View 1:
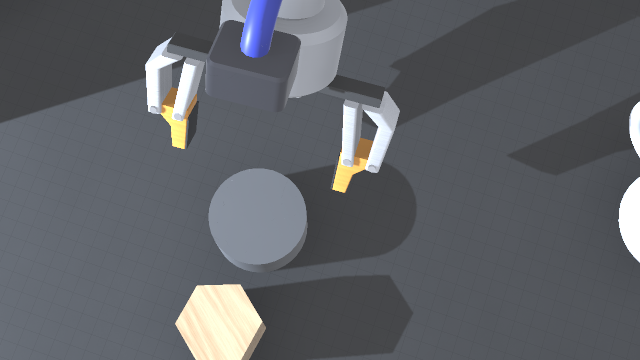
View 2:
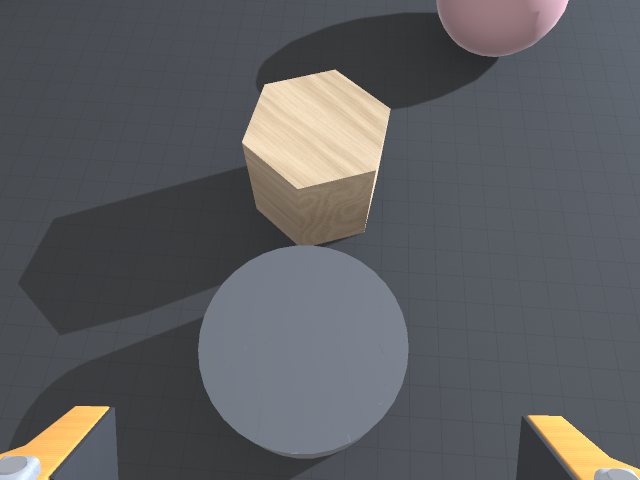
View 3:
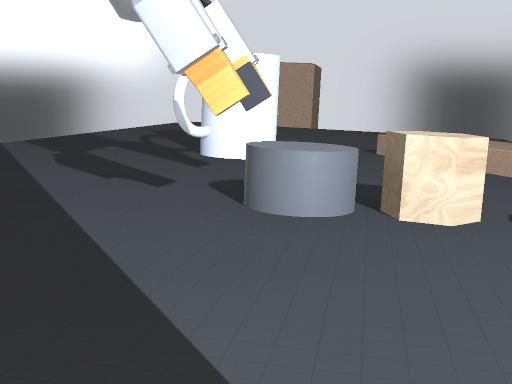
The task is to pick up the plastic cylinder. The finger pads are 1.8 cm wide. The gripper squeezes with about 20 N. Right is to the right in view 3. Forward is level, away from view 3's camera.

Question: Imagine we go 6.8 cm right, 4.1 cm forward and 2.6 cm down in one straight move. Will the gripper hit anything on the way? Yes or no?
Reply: Yes
